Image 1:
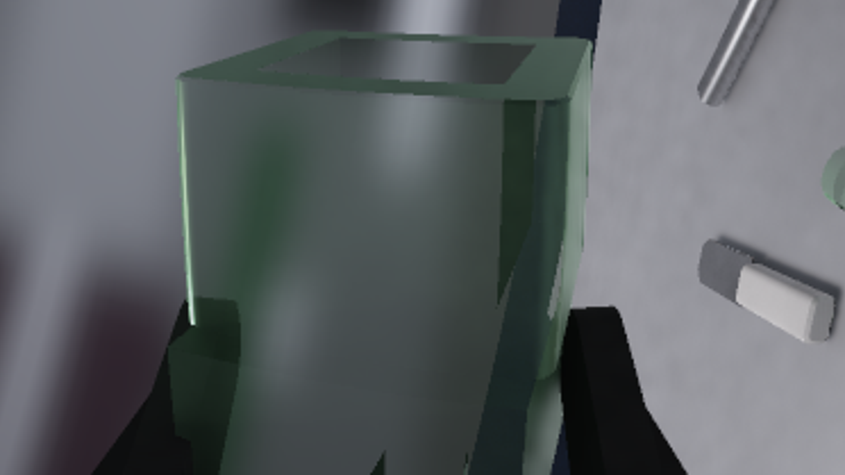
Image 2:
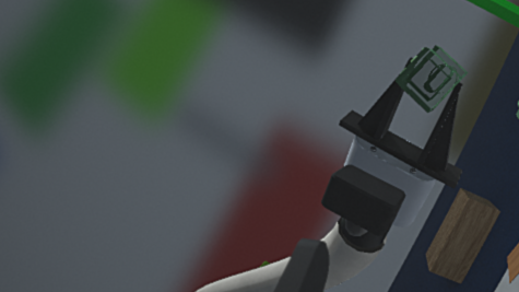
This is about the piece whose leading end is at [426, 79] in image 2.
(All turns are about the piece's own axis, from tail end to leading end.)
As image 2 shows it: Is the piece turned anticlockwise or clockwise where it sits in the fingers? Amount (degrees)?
Clockwise, 15 degrees
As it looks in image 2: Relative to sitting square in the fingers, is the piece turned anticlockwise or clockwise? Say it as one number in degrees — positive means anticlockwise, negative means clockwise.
-15
